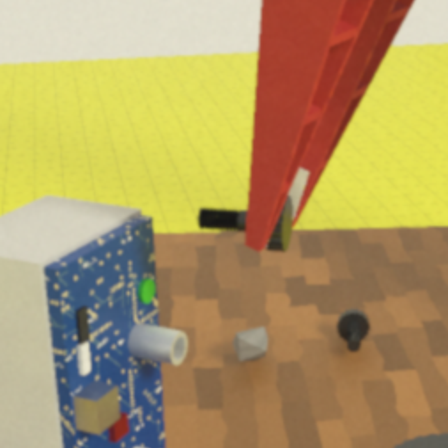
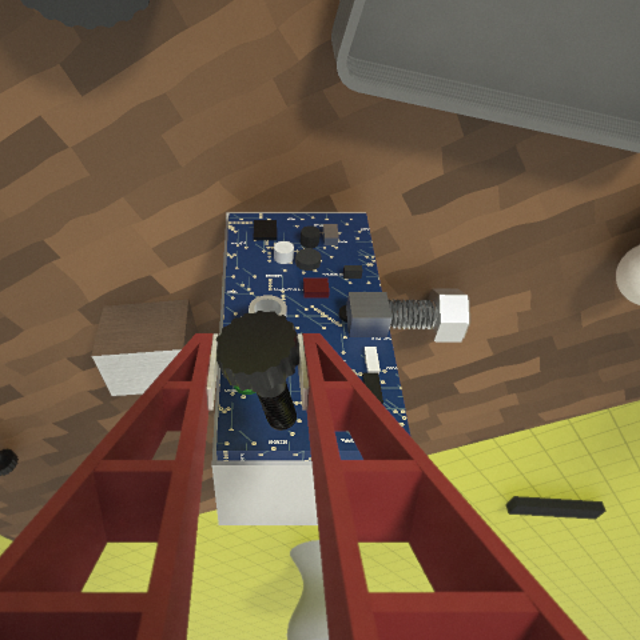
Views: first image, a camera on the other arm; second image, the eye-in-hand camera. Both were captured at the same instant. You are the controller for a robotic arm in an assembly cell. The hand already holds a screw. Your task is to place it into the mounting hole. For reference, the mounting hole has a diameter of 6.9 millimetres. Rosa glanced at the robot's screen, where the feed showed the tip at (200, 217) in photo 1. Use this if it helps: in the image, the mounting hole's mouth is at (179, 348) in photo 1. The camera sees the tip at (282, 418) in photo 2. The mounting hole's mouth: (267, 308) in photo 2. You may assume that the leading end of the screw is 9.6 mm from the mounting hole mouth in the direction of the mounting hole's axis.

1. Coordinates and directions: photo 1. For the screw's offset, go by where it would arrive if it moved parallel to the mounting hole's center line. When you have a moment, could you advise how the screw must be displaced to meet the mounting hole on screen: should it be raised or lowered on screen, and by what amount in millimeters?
Lowered, 36 mm
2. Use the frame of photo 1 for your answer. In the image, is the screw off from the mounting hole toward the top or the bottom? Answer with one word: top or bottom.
top
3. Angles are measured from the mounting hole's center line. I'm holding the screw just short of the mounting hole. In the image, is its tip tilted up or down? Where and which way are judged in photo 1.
Down
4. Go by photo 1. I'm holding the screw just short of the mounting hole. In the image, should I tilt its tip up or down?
Up
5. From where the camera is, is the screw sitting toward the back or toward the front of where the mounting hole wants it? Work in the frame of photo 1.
front
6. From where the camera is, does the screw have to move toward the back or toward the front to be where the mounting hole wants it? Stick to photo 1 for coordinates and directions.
back
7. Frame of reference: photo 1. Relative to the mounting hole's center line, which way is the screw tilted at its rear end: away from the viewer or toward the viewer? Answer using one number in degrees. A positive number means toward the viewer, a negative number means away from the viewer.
-12
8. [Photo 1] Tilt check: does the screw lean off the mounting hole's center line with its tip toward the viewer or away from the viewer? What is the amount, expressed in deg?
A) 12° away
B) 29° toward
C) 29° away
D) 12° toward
D
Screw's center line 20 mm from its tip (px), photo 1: (274, 223)
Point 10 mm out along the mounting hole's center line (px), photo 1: (209, 354)
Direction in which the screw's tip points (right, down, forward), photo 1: [-0.97, -0.11, 0.21]
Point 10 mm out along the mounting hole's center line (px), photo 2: (268, 279)
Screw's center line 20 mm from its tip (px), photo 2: (259, 353)
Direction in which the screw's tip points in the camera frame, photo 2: [0.23, 0.64, 0.73]
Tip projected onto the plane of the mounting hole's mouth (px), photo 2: (281, 444)
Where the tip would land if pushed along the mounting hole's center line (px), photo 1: (168, 213)
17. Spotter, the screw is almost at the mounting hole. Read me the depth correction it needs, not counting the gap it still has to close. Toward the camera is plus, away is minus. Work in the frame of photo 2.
-40 mm
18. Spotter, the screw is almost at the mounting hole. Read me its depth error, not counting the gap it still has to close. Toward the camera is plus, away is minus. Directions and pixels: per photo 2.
+40 mm
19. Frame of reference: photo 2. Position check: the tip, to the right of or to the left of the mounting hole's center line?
Right
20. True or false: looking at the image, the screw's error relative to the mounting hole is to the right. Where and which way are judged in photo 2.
True
